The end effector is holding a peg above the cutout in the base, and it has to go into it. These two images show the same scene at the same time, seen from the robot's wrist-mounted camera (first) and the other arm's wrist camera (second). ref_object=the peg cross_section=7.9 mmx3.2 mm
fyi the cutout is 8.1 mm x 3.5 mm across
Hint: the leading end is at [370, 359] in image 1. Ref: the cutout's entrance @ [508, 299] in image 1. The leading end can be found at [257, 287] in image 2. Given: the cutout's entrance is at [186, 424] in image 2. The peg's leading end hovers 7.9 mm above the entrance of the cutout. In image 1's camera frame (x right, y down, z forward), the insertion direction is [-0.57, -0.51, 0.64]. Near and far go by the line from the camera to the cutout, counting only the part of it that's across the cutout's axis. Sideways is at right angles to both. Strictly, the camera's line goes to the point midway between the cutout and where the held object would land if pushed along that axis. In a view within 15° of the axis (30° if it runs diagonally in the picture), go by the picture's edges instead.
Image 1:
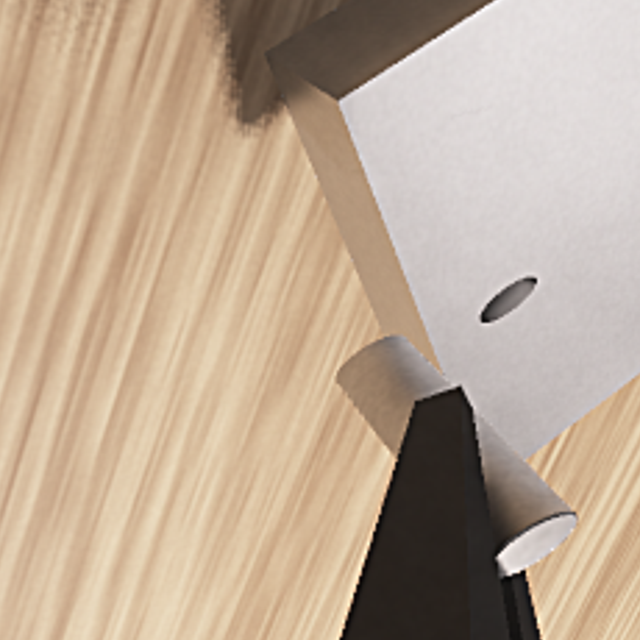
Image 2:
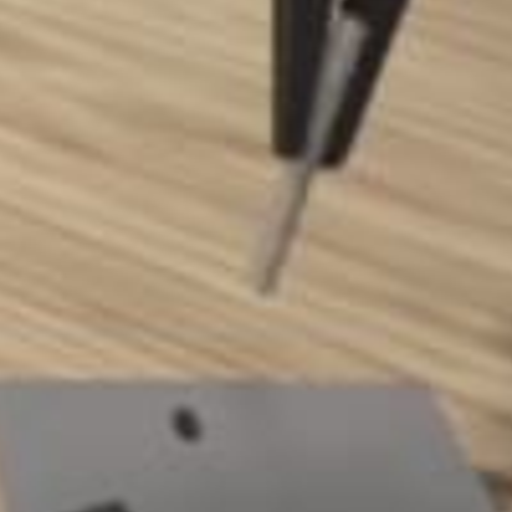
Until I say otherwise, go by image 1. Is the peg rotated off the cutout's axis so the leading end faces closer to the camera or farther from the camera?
Farther
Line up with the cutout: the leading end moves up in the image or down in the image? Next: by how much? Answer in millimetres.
Up, 13.4 mm
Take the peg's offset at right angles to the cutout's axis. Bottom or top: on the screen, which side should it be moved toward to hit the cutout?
top
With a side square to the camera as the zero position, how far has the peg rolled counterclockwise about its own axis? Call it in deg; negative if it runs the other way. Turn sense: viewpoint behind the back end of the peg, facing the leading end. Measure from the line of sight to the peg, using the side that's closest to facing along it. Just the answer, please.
-10
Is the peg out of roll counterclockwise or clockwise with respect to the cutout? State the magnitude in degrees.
Counterclockwise, 2°
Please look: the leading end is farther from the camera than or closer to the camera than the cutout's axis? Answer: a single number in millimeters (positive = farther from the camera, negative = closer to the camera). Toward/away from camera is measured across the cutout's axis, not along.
-18.6
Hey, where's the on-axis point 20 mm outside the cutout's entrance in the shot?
[629, 388]
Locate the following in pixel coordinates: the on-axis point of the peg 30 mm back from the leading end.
[501, 509]
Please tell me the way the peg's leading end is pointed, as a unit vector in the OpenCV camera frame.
[-0.38, -0.43, 0.82]
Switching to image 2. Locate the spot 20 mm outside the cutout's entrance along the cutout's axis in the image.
[206, 275]
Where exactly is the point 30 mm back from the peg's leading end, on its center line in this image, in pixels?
[336, 61]
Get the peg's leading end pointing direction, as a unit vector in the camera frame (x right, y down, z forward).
[-0.28, 0.92, 0.28]
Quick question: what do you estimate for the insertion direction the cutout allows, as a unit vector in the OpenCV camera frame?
[-0.06, 0.89, 0.45]
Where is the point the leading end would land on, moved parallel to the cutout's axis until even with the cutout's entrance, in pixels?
[249, 342]
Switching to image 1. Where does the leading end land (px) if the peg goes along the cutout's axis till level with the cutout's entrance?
[328, 321]
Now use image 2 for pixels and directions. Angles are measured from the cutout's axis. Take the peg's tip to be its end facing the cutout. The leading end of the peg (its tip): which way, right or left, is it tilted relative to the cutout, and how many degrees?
Left, 11°
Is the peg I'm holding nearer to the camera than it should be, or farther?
It's farther than it should be.
